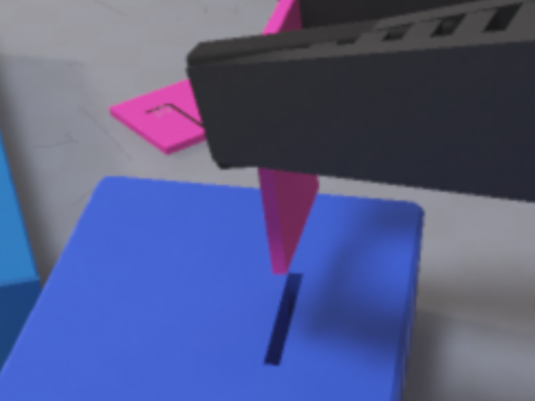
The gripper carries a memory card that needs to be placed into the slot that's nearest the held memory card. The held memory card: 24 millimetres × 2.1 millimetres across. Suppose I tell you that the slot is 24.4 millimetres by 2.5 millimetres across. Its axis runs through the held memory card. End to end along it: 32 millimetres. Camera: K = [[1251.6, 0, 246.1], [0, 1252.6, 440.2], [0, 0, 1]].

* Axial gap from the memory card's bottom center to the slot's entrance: 16 mm
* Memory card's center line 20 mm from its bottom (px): (281, 109)
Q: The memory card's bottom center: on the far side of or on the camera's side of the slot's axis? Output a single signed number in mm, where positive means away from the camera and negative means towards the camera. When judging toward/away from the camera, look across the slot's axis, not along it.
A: 1
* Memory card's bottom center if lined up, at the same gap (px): (284, 233)
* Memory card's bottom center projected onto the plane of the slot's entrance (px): (295, 313)
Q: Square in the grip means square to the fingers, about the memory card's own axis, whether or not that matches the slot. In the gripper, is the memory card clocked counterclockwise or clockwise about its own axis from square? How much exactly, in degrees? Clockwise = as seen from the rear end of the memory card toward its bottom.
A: 9° counterclockwise
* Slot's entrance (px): (284, 317)
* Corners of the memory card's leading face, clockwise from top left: (306, 188), (319, 188), (286, 275), (272, 275)
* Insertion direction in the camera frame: [0.01, 0.73, 0.68]
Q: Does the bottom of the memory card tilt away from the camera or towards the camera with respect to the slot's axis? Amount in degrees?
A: 1° towards
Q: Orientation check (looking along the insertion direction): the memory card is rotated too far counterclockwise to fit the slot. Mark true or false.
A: False
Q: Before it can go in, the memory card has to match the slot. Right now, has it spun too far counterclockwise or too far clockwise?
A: clockwise
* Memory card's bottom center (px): (297, 229)
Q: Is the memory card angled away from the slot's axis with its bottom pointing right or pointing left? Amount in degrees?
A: 7° right
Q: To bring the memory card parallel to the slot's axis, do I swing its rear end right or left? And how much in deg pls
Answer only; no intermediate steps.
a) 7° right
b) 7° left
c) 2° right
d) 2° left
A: a
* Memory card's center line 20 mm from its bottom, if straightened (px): (298, 109)
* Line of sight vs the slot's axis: 53°
